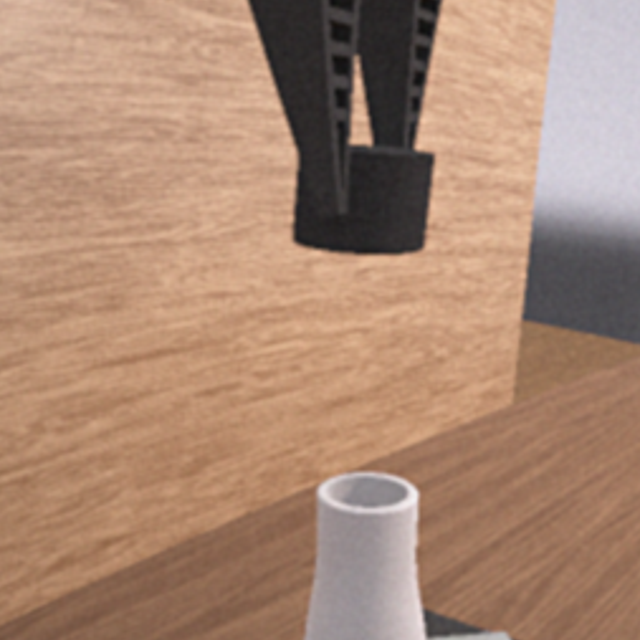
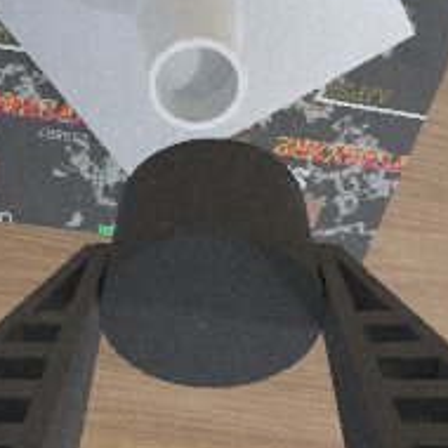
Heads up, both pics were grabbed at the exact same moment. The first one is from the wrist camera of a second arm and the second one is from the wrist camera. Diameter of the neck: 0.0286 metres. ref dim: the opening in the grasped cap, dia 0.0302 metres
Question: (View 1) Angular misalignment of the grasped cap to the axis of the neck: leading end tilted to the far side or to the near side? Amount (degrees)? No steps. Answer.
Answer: 5 degrees to the far side
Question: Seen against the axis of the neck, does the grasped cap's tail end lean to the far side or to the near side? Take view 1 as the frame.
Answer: near side
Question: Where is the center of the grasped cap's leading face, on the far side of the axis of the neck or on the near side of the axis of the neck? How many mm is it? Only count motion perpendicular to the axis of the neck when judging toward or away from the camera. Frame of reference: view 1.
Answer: 1.7 mm to the far side
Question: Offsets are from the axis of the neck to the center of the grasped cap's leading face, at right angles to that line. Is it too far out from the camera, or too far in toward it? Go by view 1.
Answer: Too far out from the camera, 1.7 mm.
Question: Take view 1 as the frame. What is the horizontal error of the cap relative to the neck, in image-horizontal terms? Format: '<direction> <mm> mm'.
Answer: left 5.6 mm
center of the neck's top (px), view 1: (367, 491)
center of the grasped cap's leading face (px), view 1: (358, 242)
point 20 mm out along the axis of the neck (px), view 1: (370, 423)
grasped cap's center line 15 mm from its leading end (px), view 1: (363, 185)
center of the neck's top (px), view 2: (197, 85)
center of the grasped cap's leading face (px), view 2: (212, 215)
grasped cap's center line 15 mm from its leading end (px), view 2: (212, 273)
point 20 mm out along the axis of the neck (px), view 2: (201, 119)
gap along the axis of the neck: 68.6 mm
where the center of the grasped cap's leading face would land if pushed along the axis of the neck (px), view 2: (194, 66)
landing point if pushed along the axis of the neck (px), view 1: (348, 488)
